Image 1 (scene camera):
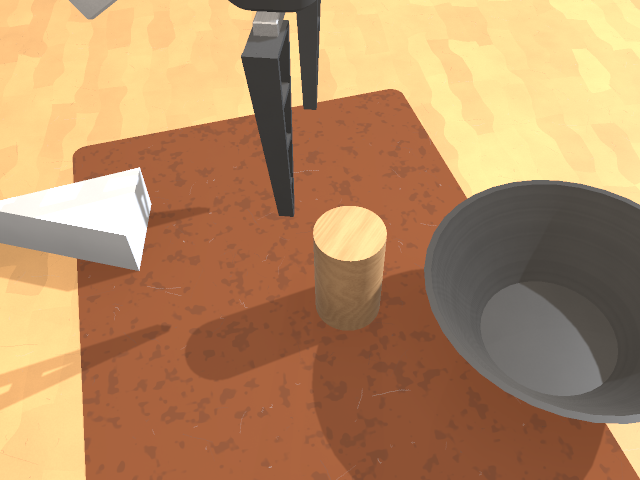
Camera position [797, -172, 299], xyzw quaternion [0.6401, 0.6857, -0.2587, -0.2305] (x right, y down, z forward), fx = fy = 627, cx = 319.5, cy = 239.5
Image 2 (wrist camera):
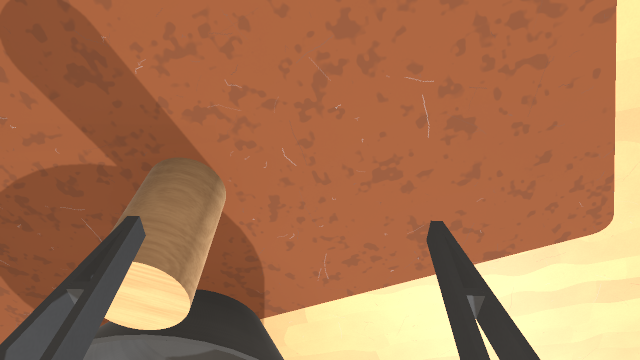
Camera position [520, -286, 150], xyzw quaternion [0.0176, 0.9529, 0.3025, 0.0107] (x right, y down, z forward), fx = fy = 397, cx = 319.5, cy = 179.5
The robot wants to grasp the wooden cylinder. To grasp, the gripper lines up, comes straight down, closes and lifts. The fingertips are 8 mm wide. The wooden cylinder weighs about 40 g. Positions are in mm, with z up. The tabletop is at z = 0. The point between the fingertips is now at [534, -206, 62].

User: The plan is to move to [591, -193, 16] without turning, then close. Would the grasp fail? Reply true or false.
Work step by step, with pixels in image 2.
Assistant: Open fingertips: [59, 179] and [263, 182]
Their height above the table: 16 mm
Way in: clear.
The fingers overlap it by 46 mm from their tips.
They meet a corner or a slope.
That's too steep for friction to hold.
Answer: true
